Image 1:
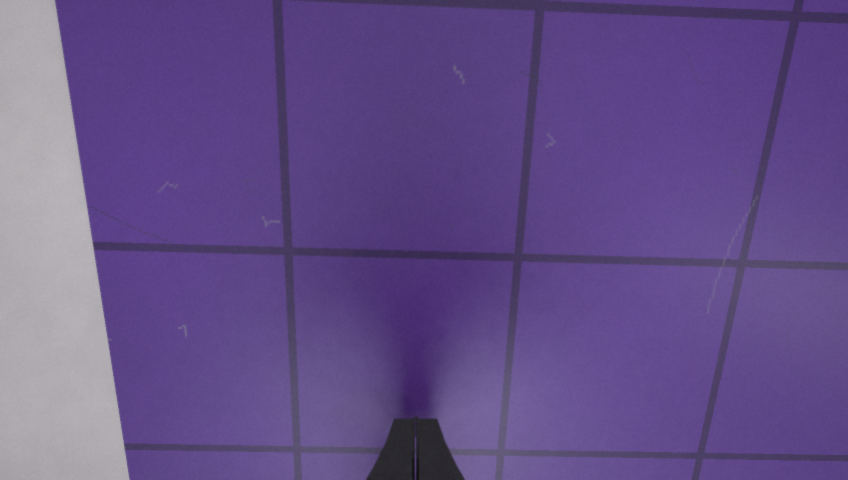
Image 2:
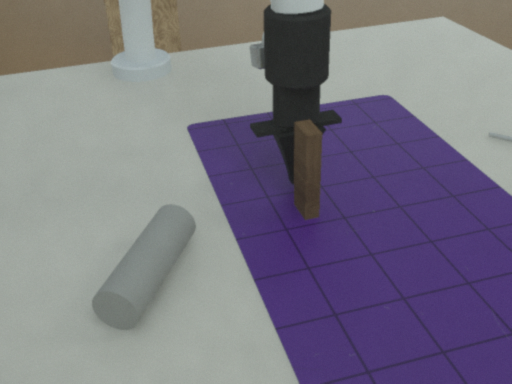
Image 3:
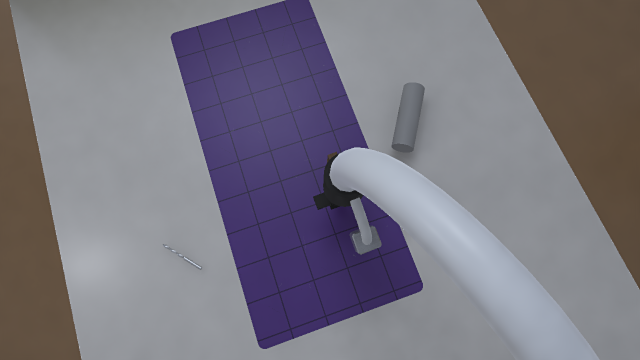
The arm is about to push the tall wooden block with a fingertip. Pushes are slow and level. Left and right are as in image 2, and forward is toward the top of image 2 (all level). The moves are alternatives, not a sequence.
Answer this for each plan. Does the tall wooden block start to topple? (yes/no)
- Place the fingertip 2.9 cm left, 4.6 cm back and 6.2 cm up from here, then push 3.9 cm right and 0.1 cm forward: yes
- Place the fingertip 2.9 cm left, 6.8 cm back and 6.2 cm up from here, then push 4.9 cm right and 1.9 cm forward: yes
